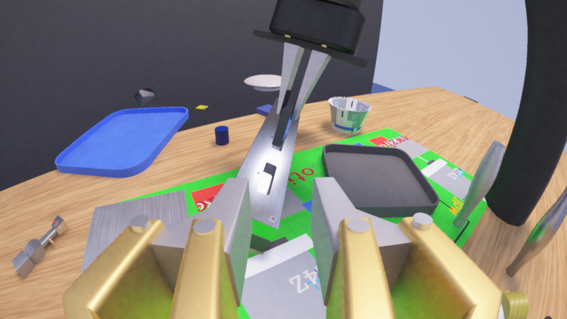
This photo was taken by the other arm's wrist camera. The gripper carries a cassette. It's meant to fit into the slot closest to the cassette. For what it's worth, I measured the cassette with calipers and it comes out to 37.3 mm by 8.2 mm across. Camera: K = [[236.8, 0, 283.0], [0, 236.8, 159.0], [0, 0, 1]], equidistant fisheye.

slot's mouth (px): [279, 140]
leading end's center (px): [279, 140]
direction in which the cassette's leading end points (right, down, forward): [-0.28, 0.88, 0.39]
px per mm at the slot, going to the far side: 0.5
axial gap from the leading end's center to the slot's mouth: 3.2 mm
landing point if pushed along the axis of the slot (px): [278, 143]

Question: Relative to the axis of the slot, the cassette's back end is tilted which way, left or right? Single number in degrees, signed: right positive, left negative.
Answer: -9

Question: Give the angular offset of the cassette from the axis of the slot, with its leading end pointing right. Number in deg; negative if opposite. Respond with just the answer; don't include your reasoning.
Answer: 9

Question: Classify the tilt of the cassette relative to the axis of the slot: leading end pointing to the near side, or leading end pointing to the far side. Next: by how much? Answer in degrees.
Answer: near side, 9°

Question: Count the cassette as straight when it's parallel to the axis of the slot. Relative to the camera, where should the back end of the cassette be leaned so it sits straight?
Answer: Toward the camera

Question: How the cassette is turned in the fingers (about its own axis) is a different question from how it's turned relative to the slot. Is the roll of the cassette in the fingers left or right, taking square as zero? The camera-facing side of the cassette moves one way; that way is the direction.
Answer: right

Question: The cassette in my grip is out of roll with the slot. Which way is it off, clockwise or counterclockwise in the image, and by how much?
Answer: Clockwise, by 7°.

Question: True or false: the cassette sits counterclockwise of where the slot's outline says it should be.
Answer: False.
